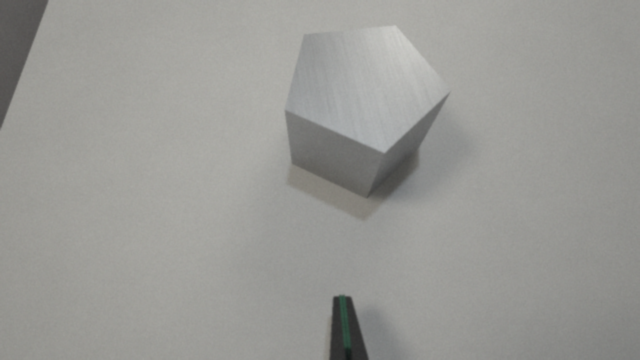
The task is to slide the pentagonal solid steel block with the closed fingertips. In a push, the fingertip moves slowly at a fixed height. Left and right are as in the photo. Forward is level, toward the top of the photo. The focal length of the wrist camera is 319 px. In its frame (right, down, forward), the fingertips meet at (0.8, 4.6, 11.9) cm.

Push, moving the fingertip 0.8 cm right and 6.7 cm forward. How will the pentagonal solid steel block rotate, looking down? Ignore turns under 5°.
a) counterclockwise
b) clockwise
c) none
c

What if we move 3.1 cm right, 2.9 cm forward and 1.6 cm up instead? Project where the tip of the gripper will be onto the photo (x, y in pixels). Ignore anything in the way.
(426, 214)

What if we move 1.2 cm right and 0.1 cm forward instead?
(374, 300)

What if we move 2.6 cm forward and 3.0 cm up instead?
(346, 207)

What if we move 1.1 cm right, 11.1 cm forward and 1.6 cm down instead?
(353, 95)
